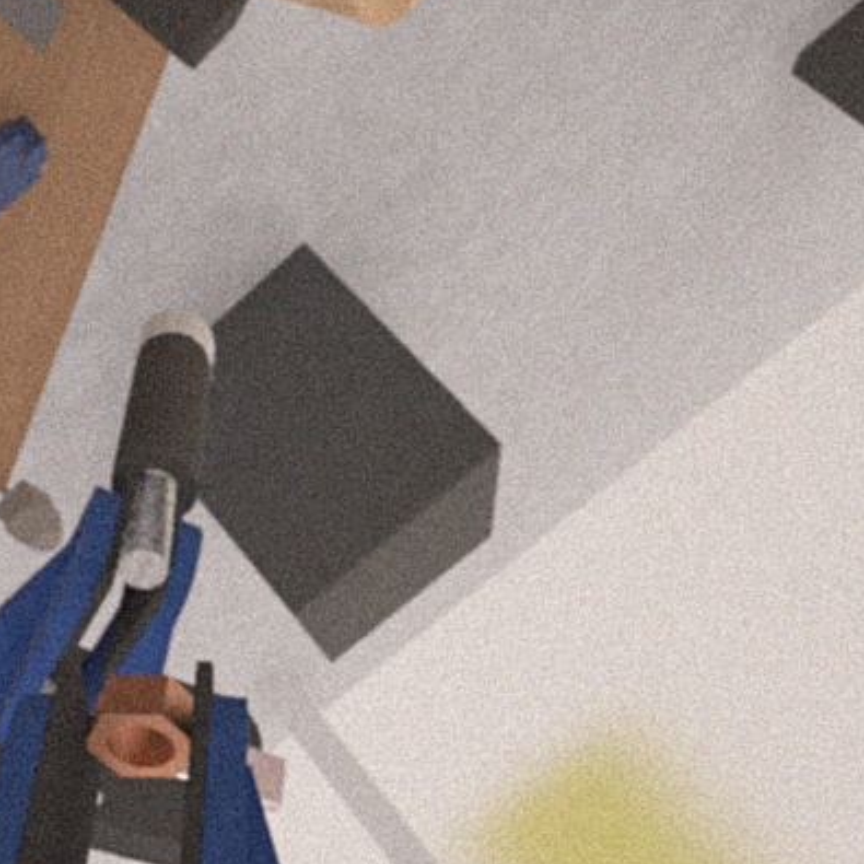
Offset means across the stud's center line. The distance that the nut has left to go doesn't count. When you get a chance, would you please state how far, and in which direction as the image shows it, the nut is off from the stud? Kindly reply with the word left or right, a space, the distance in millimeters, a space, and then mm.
right 3.6 mm
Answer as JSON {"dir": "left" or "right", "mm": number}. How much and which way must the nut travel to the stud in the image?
{"dir": "left", "mm": 3.6}
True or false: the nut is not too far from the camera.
True
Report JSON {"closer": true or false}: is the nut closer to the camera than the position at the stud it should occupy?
{"closer": true}
